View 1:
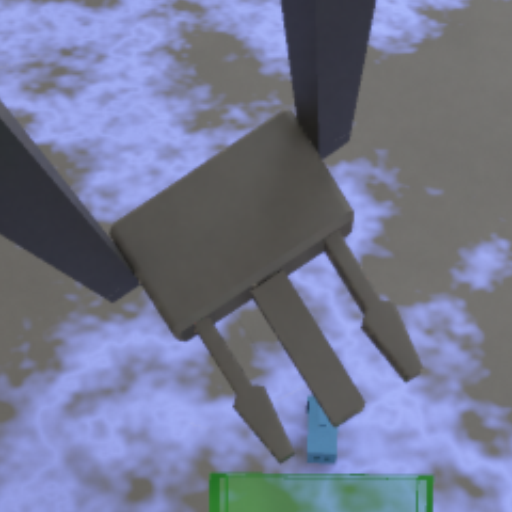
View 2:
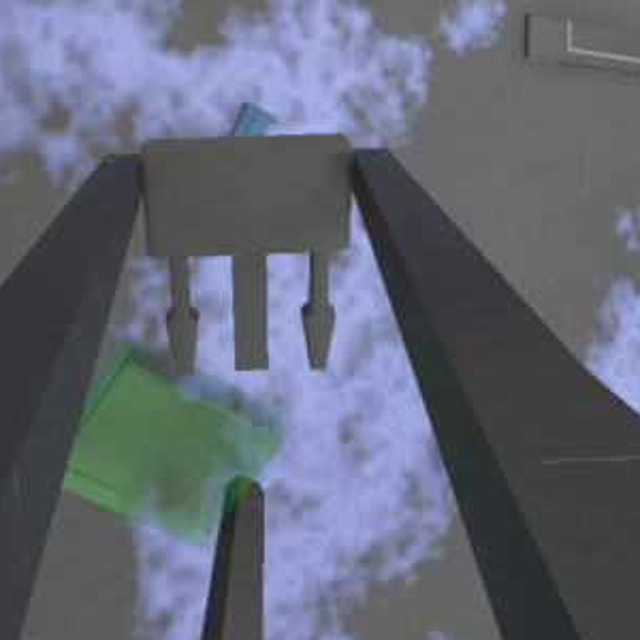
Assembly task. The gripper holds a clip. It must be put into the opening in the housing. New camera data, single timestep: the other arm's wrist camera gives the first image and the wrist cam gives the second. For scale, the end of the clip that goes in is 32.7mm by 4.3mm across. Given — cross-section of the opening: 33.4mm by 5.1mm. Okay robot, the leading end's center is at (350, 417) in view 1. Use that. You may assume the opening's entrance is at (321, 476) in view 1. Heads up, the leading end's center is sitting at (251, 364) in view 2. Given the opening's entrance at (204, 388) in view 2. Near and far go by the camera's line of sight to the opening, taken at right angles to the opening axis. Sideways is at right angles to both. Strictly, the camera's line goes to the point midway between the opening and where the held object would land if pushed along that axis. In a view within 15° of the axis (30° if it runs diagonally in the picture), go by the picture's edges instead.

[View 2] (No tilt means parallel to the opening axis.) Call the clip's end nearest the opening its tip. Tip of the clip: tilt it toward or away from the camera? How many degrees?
Toward, 16°
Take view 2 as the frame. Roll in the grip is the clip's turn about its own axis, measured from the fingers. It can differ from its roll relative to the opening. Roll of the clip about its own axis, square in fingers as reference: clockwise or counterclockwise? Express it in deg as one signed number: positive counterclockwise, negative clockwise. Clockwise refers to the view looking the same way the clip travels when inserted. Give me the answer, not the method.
2
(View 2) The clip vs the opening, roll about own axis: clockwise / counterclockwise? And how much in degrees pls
counterclockwise, 2°
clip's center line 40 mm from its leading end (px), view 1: (225, 216)
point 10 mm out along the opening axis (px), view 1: (322, 418)
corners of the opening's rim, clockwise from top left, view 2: (133, 344), (273, 413), (274, 432), (129, 361)
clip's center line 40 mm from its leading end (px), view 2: (246, 183)
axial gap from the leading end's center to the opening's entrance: 10.2 mm
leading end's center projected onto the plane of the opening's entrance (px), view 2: (224, 399)
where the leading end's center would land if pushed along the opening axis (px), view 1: (349, 476)
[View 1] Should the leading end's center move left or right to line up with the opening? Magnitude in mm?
left, 4.8 mm
